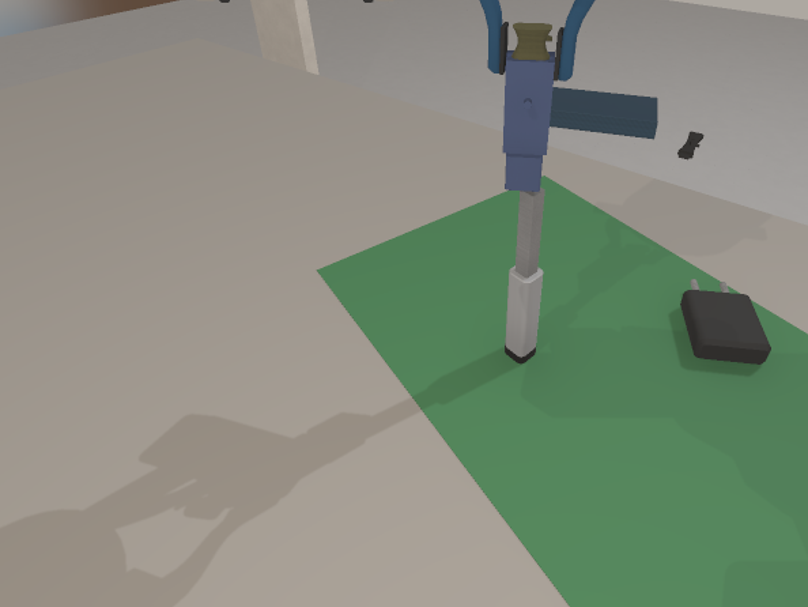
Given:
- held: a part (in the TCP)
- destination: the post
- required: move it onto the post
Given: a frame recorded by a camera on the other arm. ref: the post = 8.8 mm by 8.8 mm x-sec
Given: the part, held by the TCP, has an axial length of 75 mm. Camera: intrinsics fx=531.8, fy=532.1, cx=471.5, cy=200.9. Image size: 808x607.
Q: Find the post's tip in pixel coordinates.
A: (532, 189)
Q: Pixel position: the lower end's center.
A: (522, 181)
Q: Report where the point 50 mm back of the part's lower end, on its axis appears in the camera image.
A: (528, 84)
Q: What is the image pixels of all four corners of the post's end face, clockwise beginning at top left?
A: (519, 189), (531, 182), (545, 189), (533, 196)
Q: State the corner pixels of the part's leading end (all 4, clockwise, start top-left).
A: (506, 170), (540, 172), (539, 192), (504, 190)
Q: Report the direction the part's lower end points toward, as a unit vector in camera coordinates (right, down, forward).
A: [0.01, 0.79, 0.61]
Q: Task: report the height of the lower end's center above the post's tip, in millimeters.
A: 3 mm
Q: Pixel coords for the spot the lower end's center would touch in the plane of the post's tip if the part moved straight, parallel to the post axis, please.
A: (522, 187)
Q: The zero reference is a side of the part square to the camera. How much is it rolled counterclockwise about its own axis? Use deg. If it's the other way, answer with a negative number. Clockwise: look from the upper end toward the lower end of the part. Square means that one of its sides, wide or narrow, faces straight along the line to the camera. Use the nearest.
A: 0
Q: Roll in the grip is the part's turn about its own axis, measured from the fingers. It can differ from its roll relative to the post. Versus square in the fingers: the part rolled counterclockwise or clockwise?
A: counterclockwise
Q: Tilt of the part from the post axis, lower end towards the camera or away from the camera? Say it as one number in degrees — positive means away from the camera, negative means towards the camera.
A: +4
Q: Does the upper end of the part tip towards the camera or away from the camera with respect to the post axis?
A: towards
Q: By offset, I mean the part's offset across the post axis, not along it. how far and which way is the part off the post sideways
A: 5 mm left
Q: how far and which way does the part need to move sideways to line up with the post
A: 5 mm right
